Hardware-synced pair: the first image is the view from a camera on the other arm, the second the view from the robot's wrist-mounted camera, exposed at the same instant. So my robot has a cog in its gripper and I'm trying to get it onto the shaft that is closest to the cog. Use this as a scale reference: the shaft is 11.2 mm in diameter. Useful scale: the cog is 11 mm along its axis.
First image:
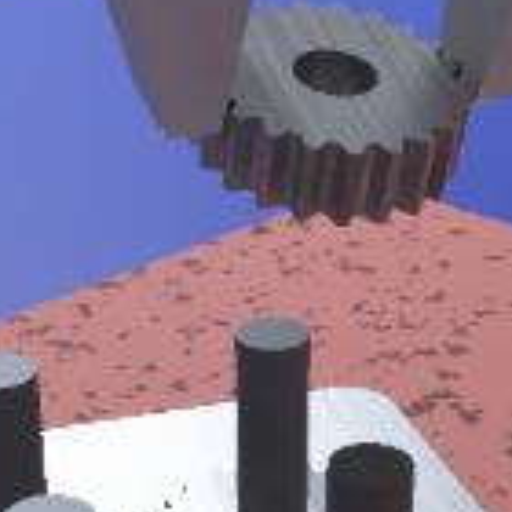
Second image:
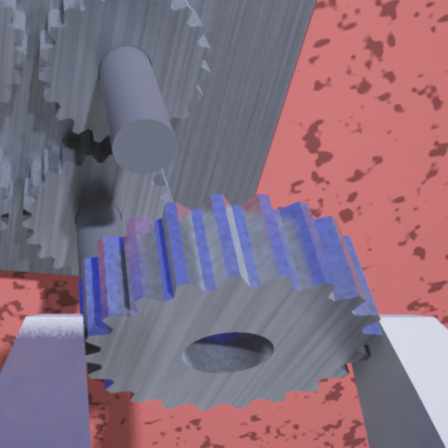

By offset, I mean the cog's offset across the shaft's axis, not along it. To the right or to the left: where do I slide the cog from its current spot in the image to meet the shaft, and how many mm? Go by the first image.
To the left, 7.0 mm

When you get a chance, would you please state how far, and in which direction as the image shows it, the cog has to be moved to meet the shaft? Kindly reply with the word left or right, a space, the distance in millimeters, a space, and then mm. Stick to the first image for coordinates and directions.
left 7.0 mm

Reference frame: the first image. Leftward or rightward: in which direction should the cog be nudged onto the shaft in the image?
Leftward

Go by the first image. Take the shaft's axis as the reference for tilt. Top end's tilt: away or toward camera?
toward

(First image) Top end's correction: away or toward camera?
away

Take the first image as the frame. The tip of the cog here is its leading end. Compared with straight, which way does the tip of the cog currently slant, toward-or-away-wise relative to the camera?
Away from the camera

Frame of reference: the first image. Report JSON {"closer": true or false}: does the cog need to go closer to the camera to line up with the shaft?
{"closer": false}

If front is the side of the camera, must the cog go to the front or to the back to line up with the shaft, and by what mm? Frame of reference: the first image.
To the back, 0.8 mm.

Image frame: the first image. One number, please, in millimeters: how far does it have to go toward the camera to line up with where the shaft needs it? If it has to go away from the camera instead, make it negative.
-0.8 mm

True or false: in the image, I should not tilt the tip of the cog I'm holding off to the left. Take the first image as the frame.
True

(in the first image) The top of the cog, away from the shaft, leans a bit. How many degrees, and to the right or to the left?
7.0° to the right

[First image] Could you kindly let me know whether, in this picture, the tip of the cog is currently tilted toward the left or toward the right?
The tip is tilted toward the left.
